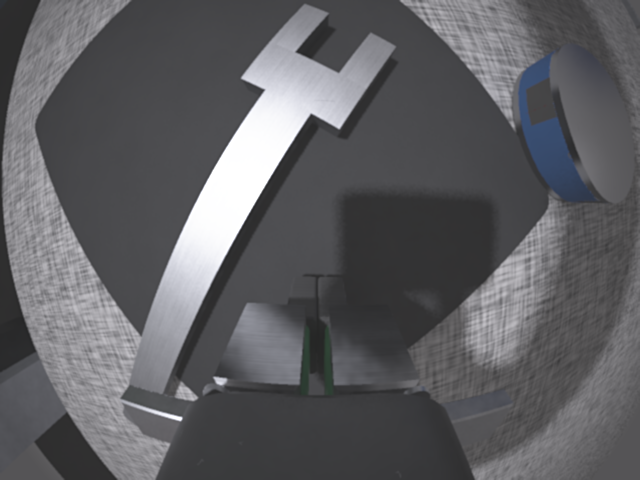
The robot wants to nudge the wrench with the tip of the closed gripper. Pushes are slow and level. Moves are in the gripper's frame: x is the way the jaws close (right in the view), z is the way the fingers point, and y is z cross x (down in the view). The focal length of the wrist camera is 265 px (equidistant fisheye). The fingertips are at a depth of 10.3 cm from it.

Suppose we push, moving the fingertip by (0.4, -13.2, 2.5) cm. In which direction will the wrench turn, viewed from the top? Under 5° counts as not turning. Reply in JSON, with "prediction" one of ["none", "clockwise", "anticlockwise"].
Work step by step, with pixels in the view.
The push goes from (317, 303) to (329, 5).
In the view, it goes mostly up.
The center of mass is at (207, 243).
The push's line passes right of the center of mass.
Pushing up, right of the center of mass, turns it counterclockwise.
Answer: {"prediction": "anticlockwise"}
